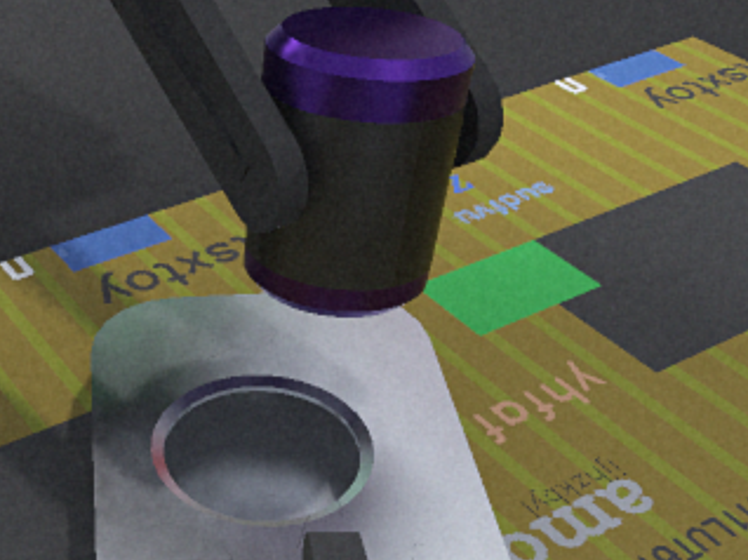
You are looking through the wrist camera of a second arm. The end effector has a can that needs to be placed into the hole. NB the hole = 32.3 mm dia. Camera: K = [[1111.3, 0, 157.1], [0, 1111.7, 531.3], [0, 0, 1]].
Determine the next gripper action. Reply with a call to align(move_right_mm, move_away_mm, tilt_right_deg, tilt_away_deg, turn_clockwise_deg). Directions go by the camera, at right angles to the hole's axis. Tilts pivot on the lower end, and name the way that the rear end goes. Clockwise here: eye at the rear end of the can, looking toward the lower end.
align(-8.6, -15.3, -2, -8, 0)
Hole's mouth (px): [262, 445]
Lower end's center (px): [333, 279]
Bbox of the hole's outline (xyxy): [163, 382, 361, 516]
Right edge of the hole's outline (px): [361, 454]
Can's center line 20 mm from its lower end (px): [352, 153]
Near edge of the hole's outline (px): [253, 516]
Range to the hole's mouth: 18.3 cm
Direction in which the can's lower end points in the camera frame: [-0.04, 0.77, 0.64]
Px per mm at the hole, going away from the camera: 4.2
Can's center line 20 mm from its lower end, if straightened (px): [347, 161]
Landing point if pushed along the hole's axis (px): [319, 390]
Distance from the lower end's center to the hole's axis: 17.6 mm
